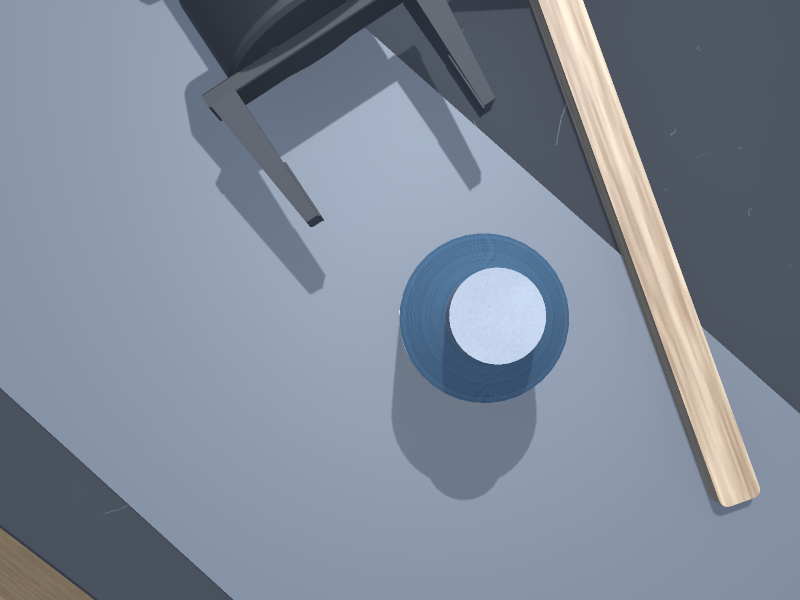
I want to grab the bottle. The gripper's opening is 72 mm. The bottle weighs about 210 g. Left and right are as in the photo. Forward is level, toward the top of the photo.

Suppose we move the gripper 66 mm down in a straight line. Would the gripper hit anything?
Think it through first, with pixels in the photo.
Path of the gripper's tip: (402, 165) to (401, 191)
Height above the table: 63 mm to -4 mm
After 27 mm, the body of the gripper hits the table at (324, 72).
Answer: Yes
